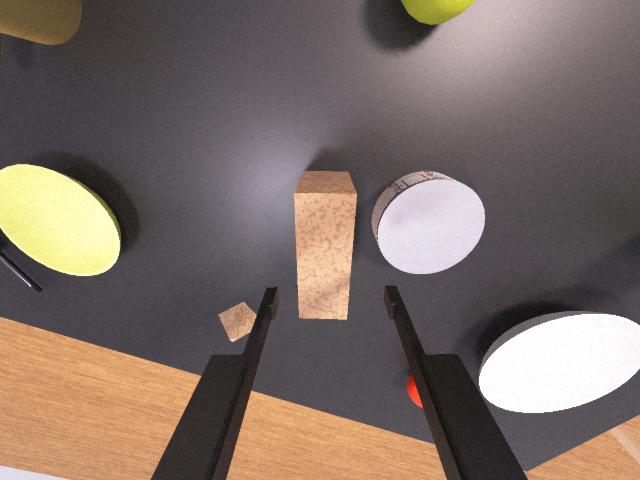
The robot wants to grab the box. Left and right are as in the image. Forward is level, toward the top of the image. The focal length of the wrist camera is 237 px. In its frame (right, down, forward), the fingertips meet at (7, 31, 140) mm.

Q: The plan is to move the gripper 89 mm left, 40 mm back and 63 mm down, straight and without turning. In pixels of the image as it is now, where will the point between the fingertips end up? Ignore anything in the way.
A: (231, 281)

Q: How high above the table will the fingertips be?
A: 41 mm

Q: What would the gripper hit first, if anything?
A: The box
